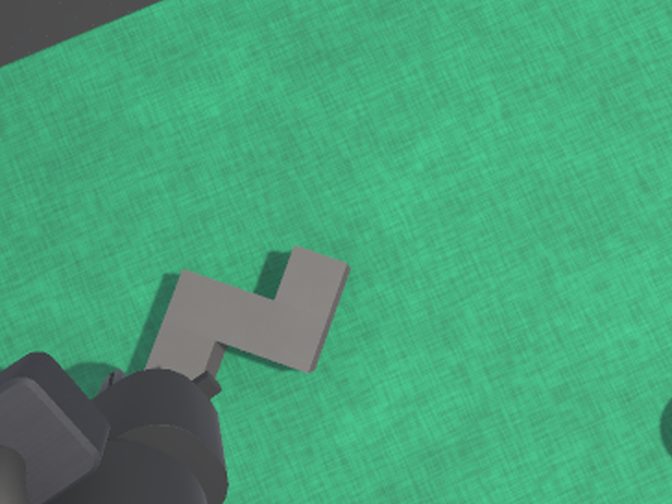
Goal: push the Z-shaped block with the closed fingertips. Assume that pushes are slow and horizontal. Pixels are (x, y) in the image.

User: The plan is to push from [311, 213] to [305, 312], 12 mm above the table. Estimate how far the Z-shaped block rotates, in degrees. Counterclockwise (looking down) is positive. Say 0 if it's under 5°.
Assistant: -34
